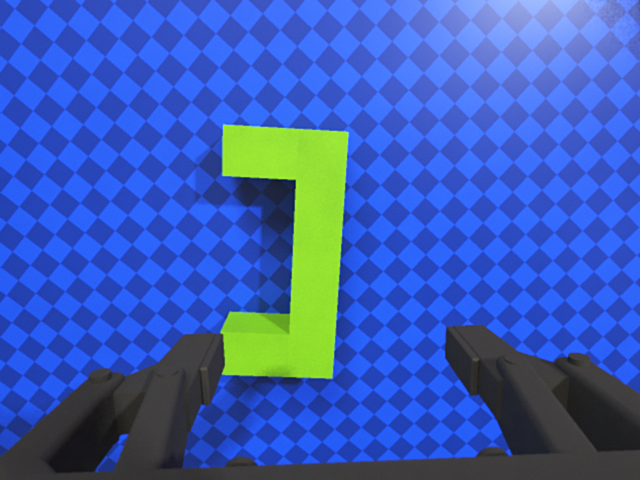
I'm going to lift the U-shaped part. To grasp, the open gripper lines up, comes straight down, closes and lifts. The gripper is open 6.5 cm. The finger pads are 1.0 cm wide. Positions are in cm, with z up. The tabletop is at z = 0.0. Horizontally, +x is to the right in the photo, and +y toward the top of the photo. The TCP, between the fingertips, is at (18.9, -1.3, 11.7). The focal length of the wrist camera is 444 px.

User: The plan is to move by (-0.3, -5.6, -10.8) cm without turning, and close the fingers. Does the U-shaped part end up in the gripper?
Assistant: No.
